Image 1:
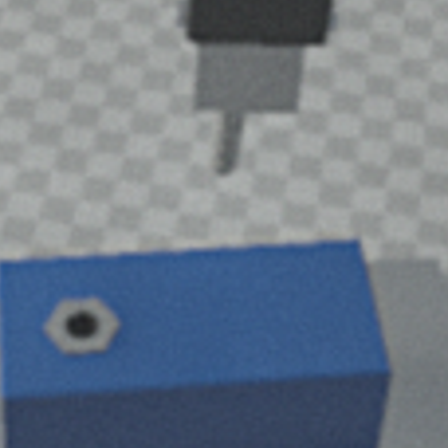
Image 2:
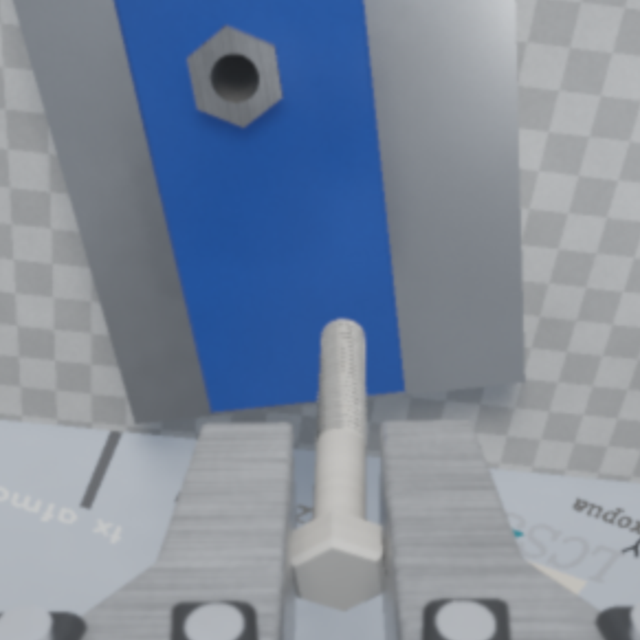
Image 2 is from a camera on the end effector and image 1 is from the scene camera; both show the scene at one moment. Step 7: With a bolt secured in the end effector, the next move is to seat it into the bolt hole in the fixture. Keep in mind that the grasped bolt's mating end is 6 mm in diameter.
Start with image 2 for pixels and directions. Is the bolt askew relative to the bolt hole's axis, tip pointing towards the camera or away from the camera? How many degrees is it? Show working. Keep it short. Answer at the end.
If it were straight, the bolt would be seen about 30° from end-on
It's seen about 34° from end-on
Its back end leans 34 - 30 = 4° away from the camera, so its tip points towards the camera
Answer: 4 deg towards

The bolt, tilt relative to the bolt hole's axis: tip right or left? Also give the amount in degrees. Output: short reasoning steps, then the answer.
Tip at x=342, y=336
30 mm back along its center line: x=340, y=488
If it were straight, that would be at x=346, y=475
The difference has a component of 4.8 px left
At about 9.06 px/mm, that's 4.8 / 9.06 = 0.5 mm
Its back end leans asin(0.5 / 30) = 1° that way, so its tip points right
Answer: 1 deg right

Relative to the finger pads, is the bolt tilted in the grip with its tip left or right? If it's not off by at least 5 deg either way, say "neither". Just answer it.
neither

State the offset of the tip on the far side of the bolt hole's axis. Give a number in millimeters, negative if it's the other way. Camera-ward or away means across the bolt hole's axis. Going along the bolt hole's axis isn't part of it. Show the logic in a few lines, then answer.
Image 2: tip at x=342, y=336, bolt hole at x=235, y=78
Image 1: tip at x=221, y=165, bolt hole at x=82, y=325
Let g be the gap along the axis, d the offset away from image 2's camera, and s the offset to the right in image 2
s ≈ 18.4 mm
In image 2 it looks 27.8 mm out along the axis: 0.28 g + 0.94 d - 0.21 s = 27.8
In image 1 it looks 29.9 mm out along the axis: 0.63 g - 0.14 d + 0.76 s = 29.9
Solving: g = 30.7 mm, d = 24.5 mm
Answer: 24.5

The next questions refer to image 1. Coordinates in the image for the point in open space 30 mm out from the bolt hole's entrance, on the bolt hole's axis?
x=80, y=223

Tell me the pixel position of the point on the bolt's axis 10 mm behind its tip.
x=227, y=130

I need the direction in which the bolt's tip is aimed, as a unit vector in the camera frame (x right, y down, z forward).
[-0.09, 0.69, 0.72]

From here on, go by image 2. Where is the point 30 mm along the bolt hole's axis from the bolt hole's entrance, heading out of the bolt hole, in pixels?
x=215, y=148

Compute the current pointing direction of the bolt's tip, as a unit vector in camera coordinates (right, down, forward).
[0.03, -0.59, 0.81]

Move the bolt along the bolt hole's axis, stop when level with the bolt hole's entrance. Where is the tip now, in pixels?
x=340, y=240

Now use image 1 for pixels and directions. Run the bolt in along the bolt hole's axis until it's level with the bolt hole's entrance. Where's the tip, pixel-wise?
x=215, y=270

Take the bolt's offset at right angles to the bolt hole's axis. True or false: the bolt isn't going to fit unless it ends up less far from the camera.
True

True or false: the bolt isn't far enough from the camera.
False
